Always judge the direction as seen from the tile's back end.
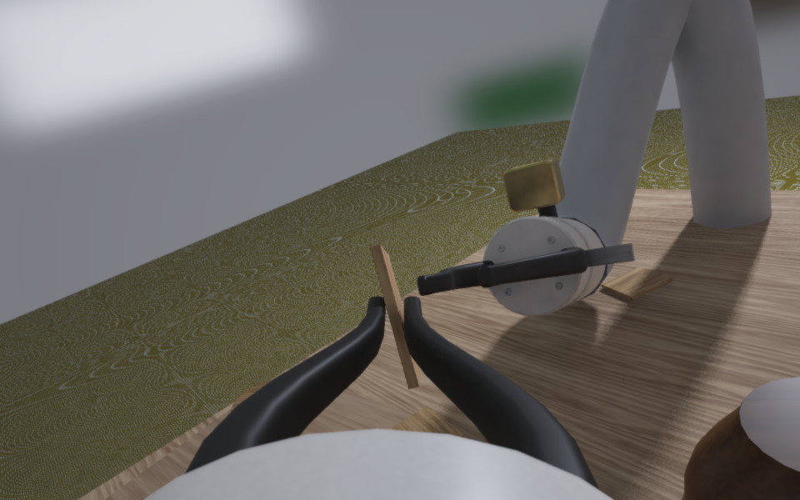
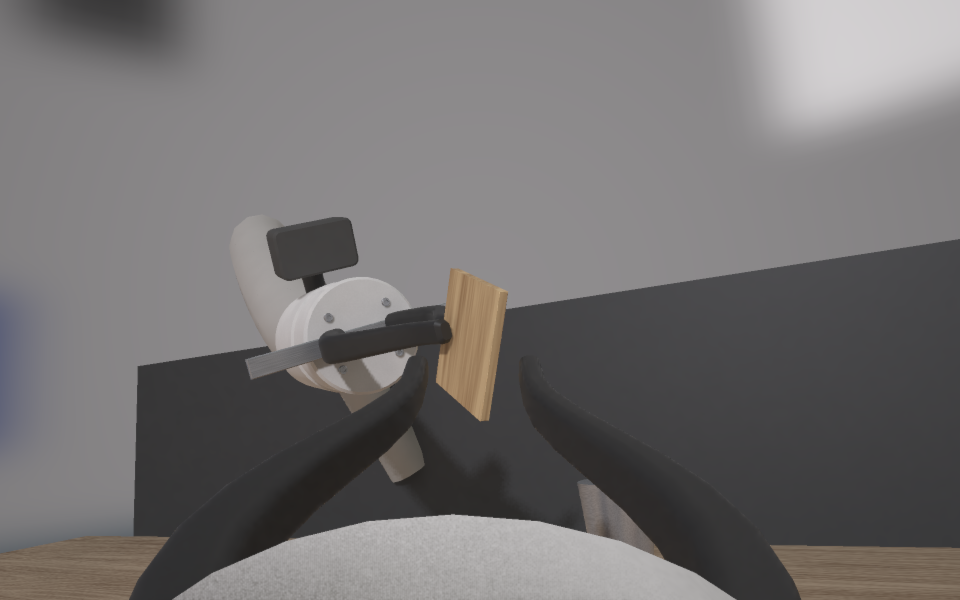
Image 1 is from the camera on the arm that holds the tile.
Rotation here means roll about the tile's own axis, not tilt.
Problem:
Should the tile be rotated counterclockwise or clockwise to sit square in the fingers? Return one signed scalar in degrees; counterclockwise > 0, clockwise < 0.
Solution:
-16
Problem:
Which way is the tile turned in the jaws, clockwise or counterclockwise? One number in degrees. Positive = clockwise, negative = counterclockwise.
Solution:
-16
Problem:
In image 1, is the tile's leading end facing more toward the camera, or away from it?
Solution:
Away
